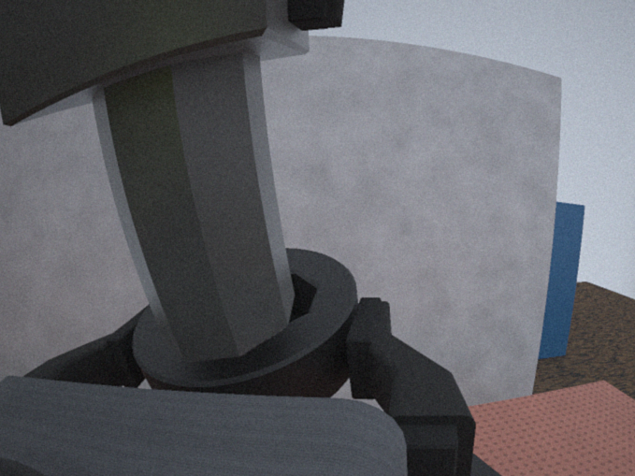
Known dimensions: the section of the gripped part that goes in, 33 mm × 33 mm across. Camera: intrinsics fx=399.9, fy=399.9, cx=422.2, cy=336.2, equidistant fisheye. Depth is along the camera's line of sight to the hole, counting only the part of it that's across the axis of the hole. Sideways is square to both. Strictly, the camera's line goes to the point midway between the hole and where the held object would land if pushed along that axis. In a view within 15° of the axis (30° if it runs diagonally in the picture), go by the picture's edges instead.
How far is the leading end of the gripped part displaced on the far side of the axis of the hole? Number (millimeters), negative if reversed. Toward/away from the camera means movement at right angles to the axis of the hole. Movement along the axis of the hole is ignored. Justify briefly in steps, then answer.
Tip at (230, 320), hole at (258, 299)
Gap along the axis ≈ 5.8 mm
Pushed straight in, it lands at (236, 338)
Its miss has a component of 30.6 px closer to the camera
Scale that way ≈ 1.88 px/mm
Offset = 30.6 / 1.88 = 16.3 mm
Answer: -16.3
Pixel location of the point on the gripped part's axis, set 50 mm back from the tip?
(180, 118)
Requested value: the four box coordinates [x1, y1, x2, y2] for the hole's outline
[204, 271, 315, 334]
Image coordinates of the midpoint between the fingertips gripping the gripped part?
(171, 50)
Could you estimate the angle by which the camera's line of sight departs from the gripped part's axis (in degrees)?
60°
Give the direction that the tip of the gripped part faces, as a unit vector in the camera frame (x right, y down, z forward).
[0.01, 0.80, 0.60]
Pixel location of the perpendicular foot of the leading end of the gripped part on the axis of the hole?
(254, 282)
